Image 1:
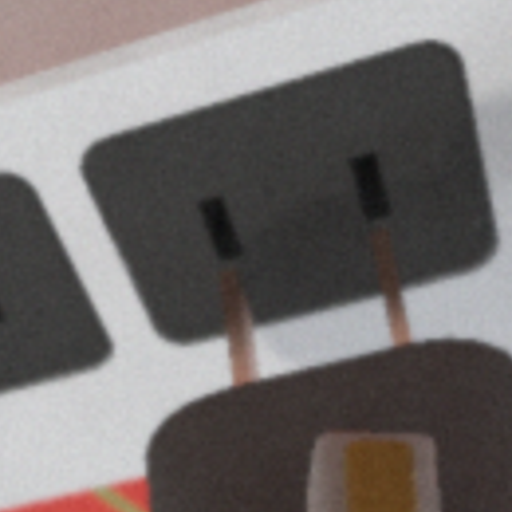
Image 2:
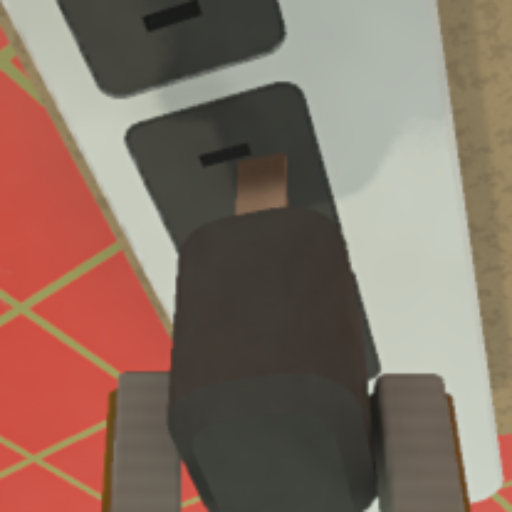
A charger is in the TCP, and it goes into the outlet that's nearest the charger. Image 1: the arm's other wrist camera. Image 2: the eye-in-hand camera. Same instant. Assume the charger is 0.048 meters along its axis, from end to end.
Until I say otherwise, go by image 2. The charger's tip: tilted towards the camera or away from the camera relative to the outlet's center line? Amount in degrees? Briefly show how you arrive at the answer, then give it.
Tip at (271,196)
30 mm back along its center line: (274,359)
If it were straight, that would be at (277,366)
The difference has a component of 7.3 px towards the camera
At about 5.12 px/mm, that's 7.3 / 5.12 = 1.4 mm
Its tail end leans asin(1.4 / 30) = 3° that way, so its tip points away from the camera
Answer: 3° away
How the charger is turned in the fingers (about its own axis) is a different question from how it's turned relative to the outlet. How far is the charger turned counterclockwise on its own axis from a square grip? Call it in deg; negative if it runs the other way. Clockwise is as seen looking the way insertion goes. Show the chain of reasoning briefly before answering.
Across its tip, its midline runs from (248,200) to (293,191)
Square in the fingers, that would run from (248,195) to (294,196)
So it's rolled about 16° counterclockwise
Answer: 16
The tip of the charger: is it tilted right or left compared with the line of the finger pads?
right
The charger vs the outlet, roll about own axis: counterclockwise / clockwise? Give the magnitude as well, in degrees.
3° clockwise
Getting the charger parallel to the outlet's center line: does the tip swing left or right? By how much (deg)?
1° left
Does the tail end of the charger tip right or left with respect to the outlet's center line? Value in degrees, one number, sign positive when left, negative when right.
1
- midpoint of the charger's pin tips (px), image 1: (308,274)
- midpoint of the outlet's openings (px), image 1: (294,208)
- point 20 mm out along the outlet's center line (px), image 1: (312,389)
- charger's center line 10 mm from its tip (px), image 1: (323,360)
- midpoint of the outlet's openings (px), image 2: (237,188)
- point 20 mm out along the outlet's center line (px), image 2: (238,294)
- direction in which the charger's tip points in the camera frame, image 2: [0.08, -0.80, 0.59]
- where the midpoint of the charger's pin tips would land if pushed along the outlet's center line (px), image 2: (270,181)
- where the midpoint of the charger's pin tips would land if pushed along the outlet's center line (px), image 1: (305,249)
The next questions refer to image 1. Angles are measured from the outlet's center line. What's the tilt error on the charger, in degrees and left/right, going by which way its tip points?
3° left
